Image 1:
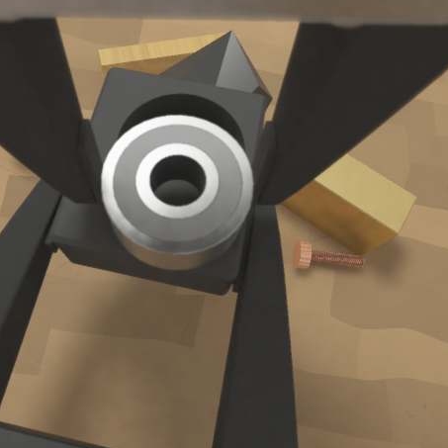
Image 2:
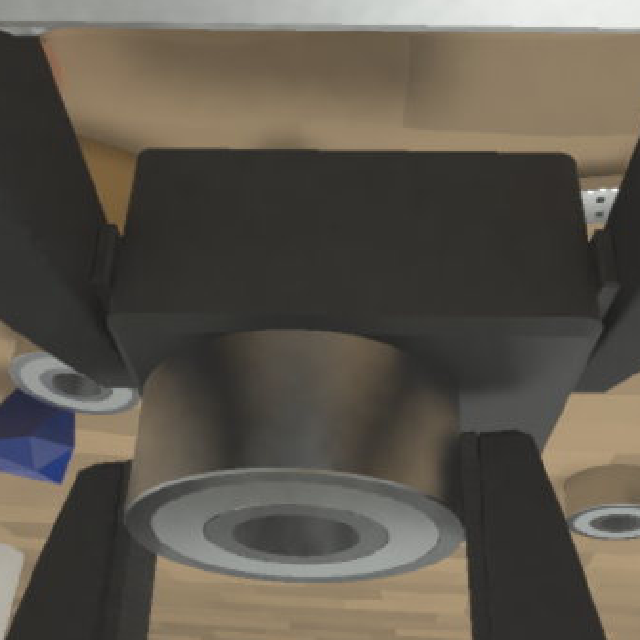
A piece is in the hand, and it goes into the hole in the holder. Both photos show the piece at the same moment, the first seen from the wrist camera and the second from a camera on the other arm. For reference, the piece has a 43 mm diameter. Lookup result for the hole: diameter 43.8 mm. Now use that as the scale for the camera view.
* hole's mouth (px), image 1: (180, 146)
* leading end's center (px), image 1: (177, 203)
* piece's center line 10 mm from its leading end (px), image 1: (177, 190)
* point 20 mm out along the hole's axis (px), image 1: (181, 113)
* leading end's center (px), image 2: (303, 413)
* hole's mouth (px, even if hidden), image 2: (331, 465)
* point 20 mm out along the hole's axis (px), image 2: (328, 589)
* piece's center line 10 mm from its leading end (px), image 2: (299, 481)
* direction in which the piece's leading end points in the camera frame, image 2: [0.02, -0.87, 0.49]
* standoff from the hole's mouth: 2 mm
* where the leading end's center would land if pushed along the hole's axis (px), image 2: (303, 404)
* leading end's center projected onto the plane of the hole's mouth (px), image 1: (177, 204)
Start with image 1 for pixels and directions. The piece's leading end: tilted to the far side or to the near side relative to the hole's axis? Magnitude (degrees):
0.2 degrees to the far side
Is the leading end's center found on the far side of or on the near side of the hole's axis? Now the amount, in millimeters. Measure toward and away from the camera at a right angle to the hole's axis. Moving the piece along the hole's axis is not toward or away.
21 mm to the near side
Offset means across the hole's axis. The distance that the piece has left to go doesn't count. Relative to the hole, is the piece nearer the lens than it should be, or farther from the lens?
Nearer
